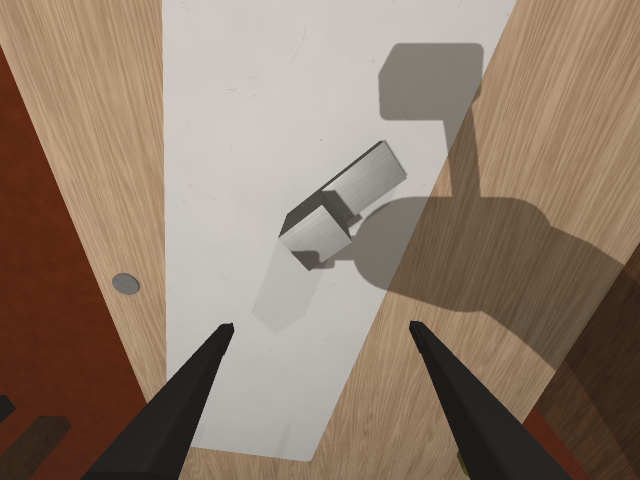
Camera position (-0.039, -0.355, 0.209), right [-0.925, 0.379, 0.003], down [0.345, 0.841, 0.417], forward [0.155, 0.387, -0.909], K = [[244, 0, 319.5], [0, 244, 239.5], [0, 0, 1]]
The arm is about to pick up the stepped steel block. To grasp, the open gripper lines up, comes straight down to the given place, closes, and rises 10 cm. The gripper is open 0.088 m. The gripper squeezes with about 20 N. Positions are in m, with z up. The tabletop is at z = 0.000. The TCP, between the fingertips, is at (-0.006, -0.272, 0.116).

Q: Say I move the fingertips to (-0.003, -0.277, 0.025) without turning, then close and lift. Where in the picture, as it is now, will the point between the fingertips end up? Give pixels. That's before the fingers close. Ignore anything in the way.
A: (315, 242)

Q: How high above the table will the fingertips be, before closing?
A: 0.025 m

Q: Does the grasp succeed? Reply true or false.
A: false

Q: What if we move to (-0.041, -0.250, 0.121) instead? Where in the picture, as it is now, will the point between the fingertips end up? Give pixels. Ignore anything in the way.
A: (403, 344)

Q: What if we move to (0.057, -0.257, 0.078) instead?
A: (246, 326)

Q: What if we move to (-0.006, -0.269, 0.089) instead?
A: (322, 296)

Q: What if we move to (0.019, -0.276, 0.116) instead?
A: (273, 334)
